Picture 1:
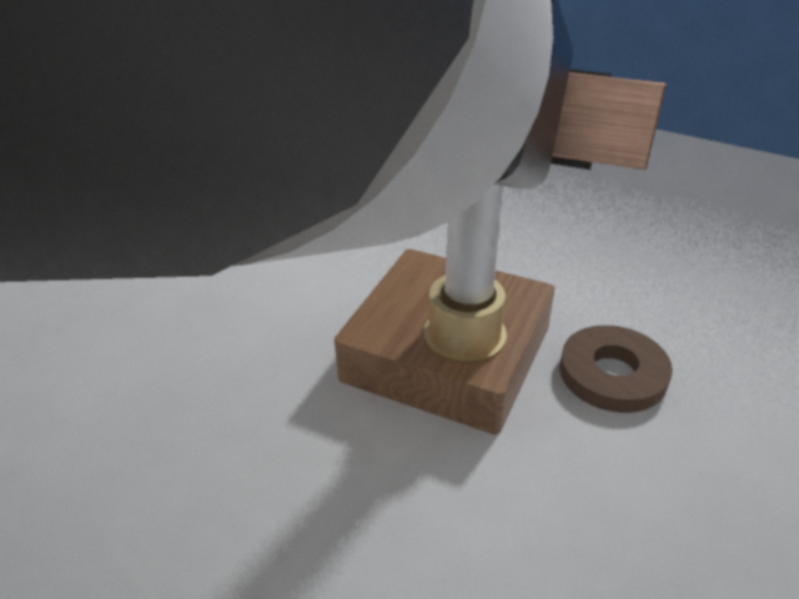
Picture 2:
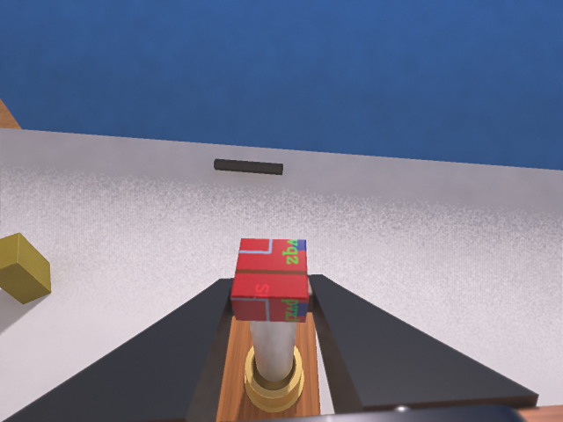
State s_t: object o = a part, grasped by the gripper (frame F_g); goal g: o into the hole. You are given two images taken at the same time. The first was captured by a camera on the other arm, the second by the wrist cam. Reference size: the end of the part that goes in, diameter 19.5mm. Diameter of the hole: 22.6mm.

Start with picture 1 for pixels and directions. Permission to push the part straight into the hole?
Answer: Yes. It's lined up and straight, so push it straight in.

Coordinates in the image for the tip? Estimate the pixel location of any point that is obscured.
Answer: (469, 288)

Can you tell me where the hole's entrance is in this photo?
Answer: (467, 293)

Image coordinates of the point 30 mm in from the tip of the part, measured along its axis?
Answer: (473, 225)

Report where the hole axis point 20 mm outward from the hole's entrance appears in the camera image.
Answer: (469, 252)

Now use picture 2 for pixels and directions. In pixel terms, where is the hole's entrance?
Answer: (273, 364)

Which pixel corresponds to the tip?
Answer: (274, 360)

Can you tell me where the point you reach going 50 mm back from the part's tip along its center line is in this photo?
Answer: (273, 318)

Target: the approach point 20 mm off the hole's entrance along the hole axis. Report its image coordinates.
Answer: (272, 350)

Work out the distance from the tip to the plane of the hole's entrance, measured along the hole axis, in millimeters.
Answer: 1.6 mm

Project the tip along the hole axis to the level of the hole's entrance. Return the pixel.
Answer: (274, 361)

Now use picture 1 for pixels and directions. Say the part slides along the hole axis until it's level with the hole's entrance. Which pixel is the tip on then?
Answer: (469, 291)
